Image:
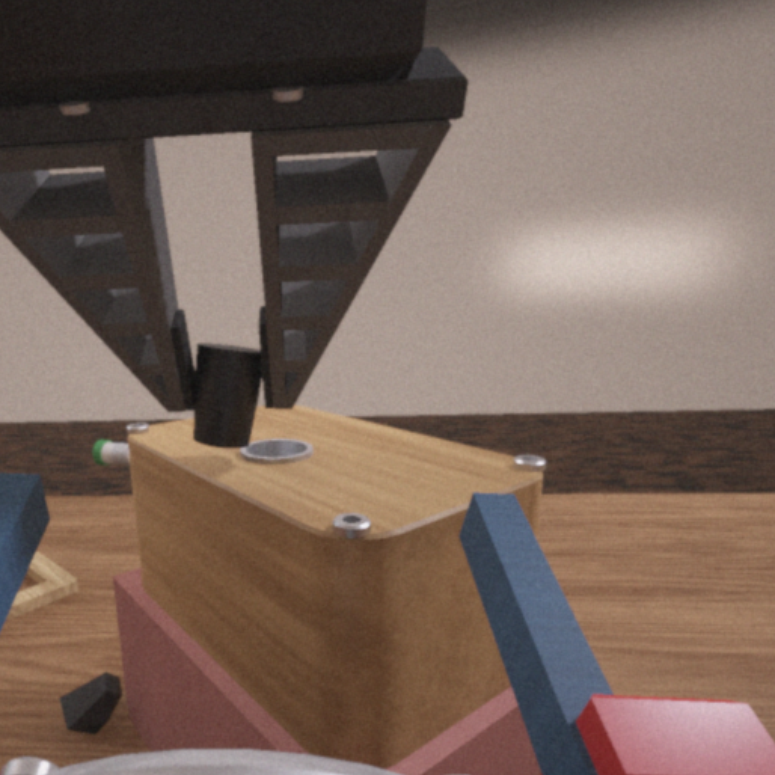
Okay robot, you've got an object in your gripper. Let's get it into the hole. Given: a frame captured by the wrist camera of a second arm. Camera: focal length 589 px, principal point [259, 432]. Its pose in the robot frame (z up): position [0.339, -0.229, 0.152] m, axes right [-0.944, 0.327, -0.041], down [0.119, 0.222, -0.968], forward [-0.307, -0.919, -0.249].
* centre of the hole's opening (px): [276, 448]
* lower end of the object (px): [221, 441]
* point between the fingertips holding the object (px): [230, 399]
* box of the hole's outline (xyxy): [245, 440, 307, 457]
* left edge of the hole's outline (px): [245, 449]
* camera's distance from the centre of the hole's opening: 15.5 cm
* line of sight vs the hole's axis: 74°
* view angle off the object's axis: 77°
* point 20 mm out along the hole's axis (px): [273, 372]
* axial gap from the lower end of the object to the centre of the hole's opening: 3.8 mm
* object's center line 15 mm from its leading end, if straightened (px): [217, 382]
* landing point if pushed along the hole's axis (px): [222, 455]
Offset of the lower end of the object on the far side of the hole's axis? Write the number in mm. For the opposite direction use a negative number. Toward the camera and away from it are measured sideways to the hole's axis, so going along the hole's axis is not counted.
-4.7
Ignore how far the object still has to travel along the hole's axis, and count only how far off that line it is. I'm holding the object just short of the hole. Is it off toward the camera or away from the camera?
It's off toward the camera.
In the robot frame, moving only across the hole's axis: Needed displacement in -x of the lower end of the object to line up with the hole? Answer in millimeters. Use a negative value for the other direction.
+14.8
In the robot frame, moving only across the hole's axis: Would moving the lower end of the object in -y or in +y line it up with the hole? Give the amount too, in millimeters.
0.2 mm -y
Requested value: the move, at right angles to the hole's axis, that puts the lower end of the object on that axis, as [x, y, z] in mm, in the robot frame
[-14.8, -0.2, 0.0]
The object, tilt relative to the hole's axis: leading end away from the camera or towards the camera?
towards
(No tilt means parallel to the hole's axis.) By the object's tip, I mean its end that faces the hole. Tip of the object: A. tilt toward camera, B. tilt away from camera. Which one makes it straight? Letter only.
B
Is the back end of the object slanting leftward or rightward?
It slants rightward.
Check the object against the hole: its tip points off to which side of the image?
Left
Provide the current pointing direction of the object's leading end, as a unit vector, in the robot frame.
[0.17, -0.01, -0.99]
